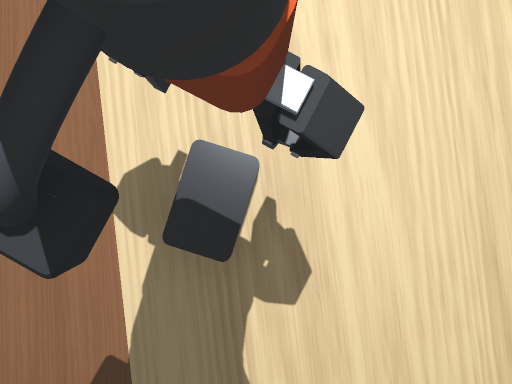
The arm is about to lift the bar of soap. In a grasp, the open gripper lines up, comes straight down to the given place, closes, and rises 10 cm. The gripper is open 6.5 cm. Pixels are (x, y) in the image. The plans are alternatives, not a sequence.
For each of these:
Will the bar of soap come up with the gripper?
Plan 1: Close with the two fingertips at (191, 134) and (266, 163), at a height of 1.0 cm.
Yes.
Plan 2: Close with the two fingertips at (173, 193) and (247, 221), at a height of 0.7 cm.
Yes.
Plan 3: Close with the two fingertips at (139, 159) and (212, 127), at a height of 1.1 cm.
No.
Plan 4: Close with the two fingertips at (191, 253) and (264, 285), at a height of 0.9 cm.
No.
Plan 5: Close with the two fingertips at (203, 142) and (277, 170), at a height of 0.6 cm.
No.
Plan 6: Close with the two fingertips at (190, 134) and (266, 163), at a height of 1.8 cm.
Yes.
